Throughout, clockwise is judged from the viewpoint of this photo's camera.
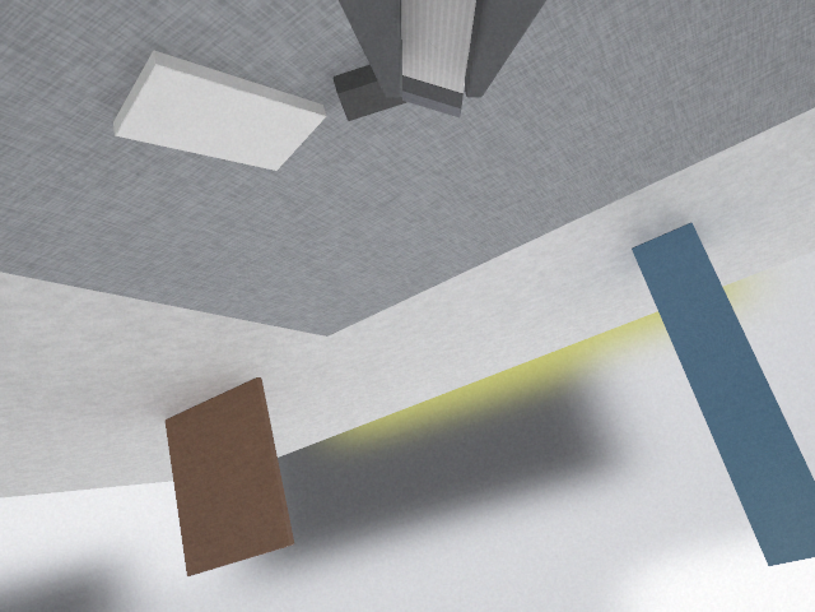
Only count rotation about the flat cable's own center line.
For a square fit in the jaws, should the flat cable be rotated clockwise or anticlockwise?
Anticlockwise
